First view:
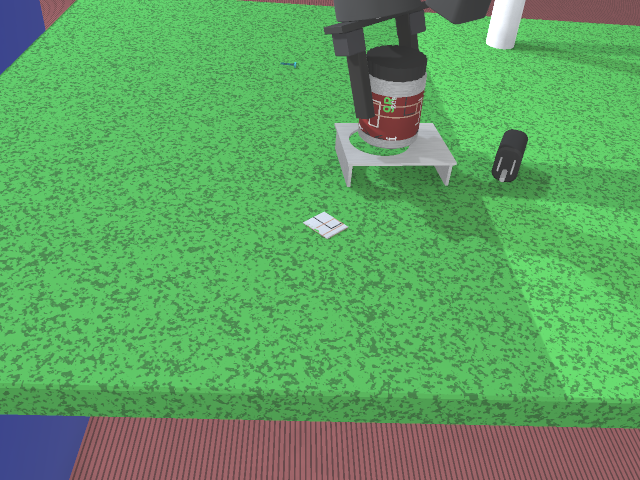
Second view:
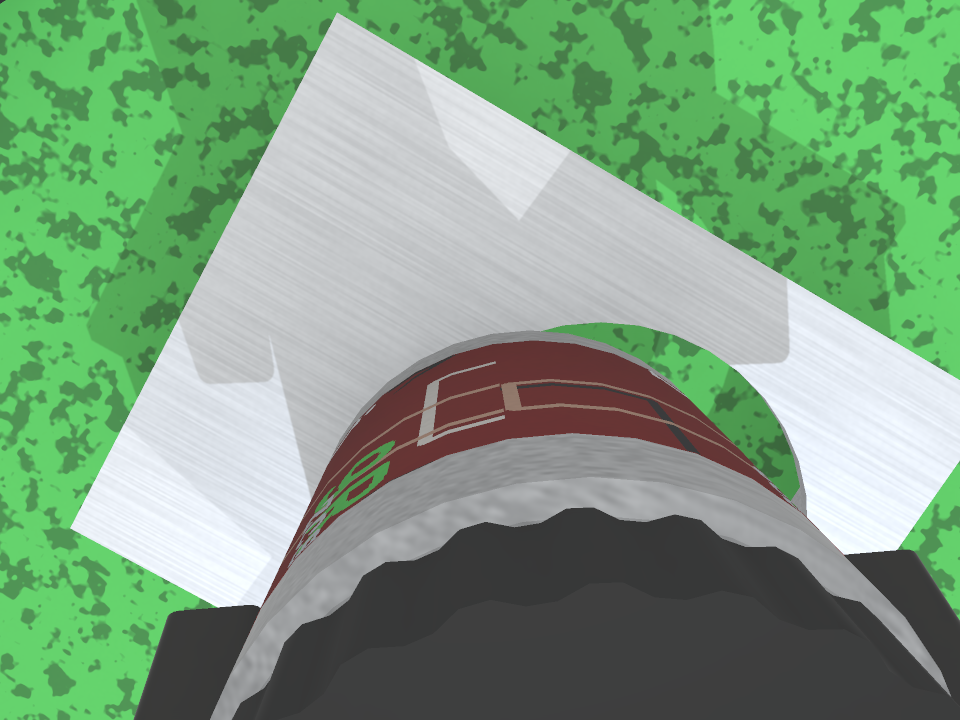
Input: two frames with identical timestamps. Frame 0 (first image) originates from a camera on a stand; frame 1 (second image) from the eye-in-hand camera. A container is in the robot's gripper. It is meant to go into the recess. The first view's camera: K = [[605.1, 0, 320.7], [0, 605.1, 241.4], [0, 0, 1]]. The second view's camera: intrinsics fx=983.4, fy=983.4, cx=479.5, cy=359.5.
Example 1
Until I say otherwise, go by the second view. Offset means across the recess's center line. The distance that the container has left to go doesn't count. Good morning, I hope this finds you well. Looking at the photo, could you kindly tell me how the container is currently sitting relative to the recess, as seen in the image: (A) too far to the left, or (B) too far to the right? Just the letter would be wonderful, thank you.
A

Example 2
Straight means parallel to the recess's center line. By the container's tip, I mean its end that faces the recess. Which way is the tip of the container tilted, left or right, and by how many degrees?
Left, 2.4 degrees

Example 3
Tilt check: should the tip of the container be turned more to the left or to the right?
right

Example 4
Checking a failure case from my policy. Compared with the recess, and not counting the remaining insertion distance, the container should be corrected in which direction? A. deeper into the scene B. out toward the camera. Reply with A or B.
A

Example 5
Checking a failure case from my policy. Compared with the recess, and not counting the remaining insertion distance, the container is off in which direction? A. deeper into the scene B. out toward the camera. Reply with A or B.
B

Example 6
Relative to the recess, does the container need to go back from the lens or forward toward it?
Back from the lens, 1.9 mm.
